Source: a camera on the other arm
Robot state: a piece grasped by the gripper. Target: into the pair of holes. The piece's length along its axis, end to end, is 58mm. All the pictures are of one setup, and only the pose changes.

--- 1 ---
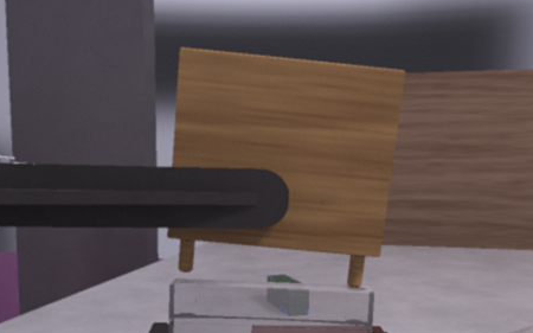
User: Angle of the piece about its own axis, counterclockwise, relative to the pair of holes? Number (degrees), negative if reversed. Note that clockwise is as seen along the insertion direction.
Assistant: 3

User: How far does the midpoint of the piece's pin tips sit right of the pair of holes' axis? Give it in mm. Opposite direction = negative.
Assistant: -1
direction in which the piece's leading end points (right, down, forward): [-0.10, 0.98, 0.18]

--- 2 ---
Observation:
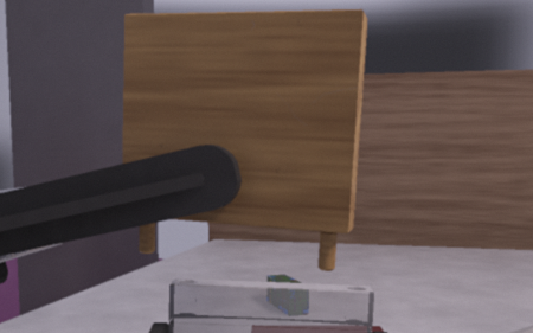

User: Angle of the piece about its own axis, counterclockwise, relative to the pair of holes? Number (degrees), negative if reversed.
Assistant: -15

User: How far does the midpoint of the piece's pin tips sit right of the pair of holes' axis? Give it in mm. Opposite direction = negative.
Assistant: -10
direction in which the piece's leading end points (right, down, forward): [-0.05, 0.99, 0.14]
